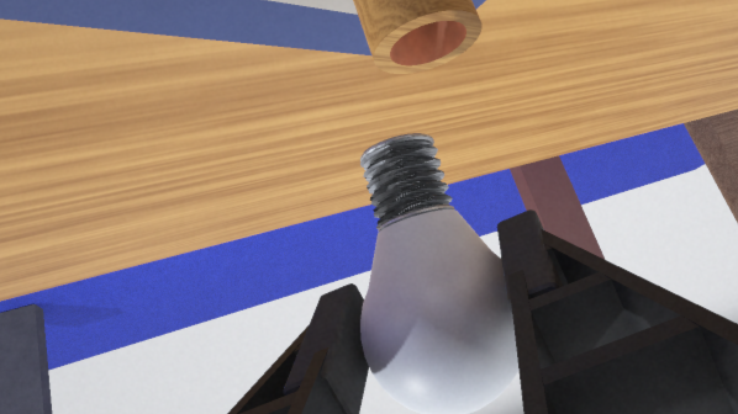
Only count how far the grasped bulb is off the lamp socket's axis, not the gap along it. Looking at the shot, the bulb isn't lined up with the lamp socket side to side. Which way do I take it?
Right
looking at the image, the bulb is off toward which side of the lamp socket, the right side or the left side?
the left side
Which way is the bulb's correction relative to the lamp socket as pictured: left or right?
Right
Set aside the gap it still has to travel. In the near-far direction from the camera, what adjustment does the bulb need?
Move it nearer the camera.
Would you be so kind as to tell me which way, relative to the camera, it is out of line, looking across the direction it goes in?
Away from the camera
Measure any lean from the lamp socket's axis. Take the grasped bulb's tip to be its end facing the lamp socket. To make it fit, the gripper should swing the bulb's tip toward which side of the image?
Left
